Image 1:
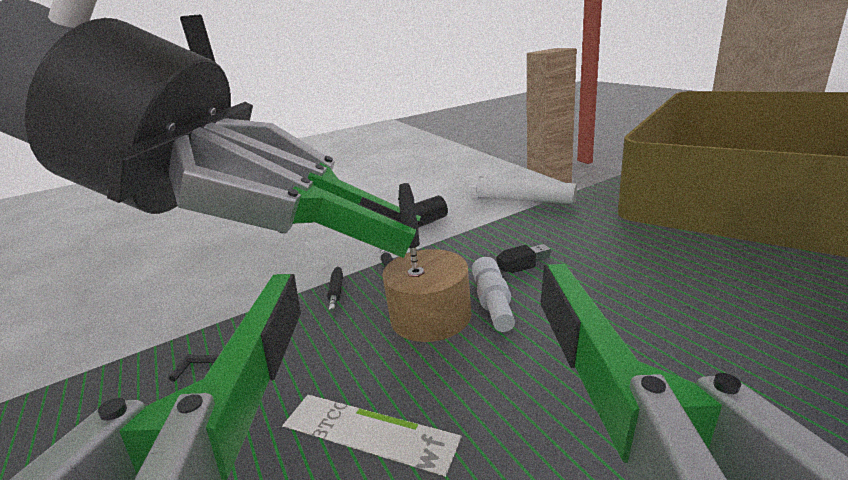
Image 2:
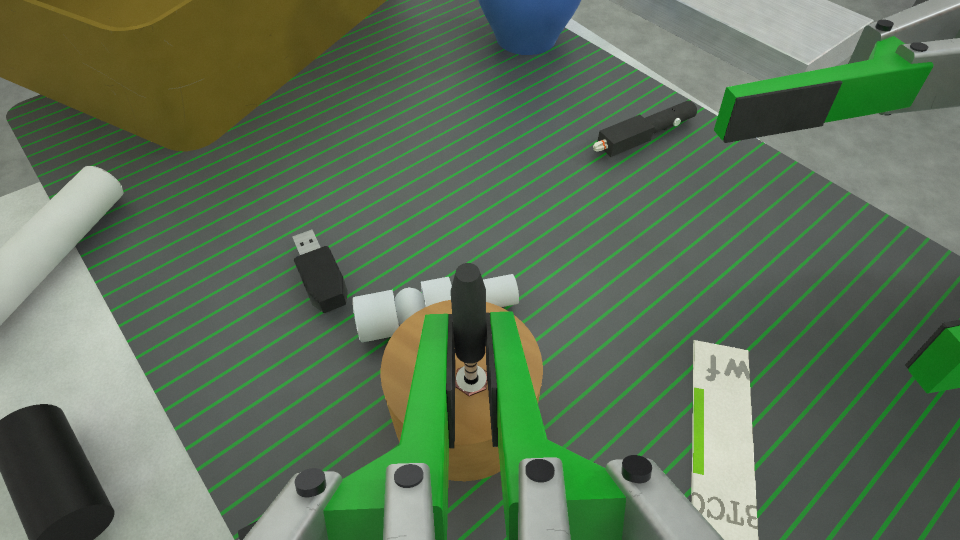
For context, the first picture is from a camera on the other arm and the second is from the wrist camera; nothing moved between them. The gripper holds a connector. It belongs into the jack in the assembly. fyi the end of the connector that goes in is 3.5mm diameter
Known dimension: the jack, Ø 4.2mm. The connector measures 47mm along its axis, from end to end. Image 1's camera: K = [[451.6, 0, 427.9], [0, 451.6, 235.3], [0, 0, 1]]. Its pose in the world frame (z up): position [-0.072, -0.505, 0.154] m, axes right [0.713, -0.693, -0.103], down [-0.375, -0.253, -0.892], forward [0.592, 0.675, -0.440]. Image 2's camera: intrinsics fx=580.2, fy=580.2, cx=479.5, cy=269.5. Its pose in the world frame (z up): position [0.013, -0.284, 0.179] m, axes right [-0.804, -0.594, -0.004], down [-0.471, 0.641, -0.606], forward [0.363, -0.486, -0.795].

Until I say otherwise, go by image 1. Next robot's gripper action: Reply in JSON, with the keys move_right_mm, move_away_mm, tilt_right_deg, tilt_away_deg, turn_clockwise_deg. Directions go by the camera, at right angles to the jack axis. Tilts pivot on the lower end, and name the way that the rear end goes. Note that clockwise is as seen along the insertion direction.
{"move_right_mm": 0.0, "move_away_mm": 0.0, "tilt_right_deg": 0, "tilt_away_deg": 0, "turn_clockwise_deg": 0}
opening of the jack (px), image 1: [415, 270]
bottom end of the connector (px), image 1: [415, 267]
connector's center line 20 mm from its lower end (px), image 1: [410, 234]
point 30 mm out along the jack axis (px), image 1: [409, 220]
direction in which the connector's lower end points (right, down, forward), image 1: [0.10, 0.89, 0.44]
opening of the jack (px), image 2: [471, 378]
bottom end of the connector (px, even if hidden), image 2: [471, 374]
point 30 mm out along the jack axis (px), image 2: [469, 320]
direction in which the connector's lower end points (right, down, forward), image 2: [0.00, 0.61, 0.80]
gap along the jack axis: 1.8 mm
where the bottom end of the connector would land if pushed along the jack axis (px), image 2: [471, 378]
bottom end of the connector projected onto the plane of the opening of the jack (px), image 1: [415, 270]
